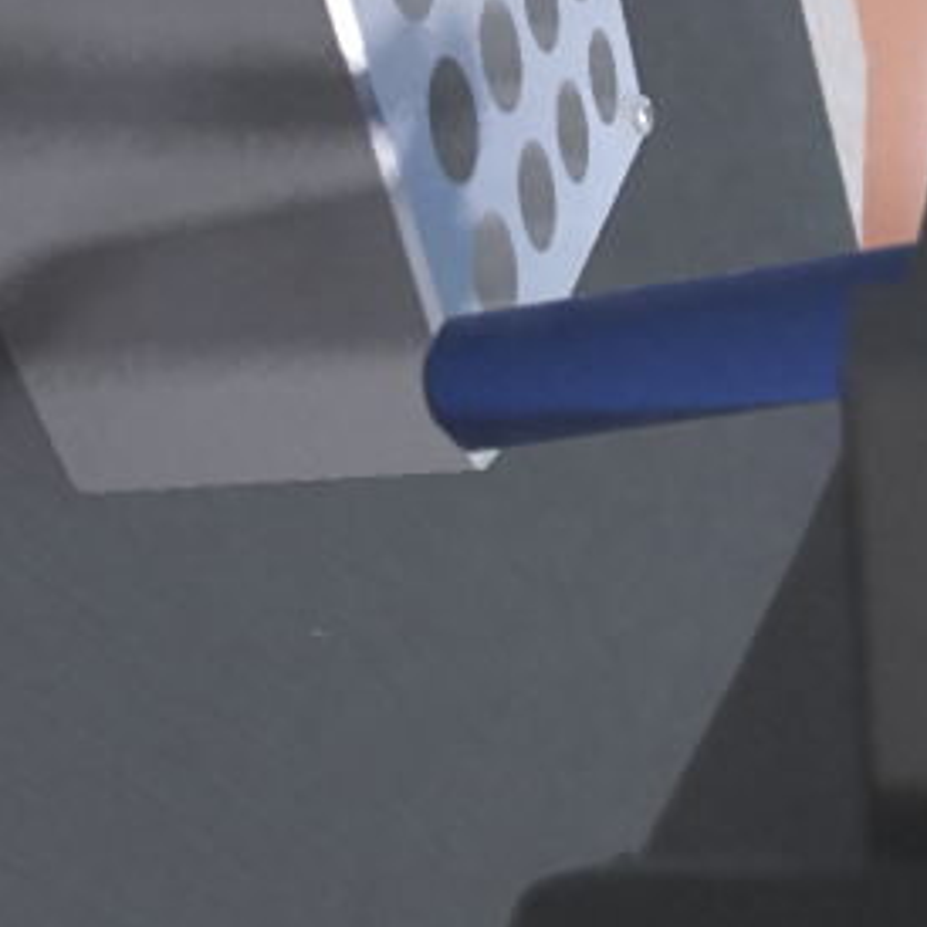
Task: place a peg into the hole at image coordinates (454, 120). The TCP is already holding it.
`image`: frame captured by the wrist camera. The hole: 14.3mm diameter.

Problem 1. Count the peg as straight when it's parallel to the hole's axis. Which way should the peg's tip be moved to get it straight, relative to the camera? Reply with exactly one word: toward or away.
toward
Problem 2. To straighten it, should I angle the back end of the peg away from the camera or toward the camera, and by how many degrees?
Away from the camera, 5 degrees
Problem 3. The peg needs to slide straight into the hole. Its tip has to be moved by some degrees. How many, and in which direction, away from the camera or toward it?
5 degrees, toward the camera.
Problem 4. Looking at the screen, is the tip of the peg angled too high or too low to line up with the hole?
Too low
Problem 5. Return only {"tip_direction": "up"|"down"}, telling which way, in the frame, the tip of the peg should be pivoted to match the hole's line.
{"tip_direction": "up"}
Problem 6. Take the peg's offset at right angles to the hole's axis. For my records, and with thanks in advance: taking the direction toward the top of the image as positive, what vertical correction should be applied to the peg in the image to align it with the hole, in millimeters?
+26.8 mm
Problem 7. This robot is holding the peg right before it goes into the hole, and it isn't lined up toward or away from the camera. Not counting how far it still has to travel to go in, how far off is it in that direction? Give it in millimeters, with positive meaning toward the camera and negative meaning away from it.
+26.8 mm
